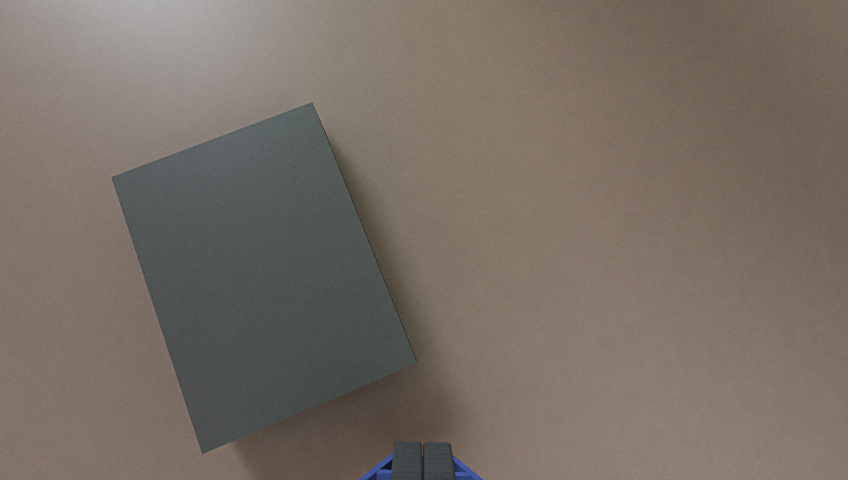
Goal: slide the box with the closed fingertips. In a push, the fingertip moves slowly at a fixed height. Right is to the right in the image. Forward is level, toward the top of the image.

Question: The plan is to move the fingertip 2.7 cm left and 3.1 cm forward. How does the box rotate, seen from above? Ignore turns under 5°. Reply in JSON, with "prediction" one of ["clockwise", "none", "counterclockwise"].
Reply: {"prediction": "none"}

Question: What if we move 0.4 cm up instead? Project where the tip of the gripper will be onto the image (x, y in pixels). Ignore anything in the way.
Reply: (422, 461)
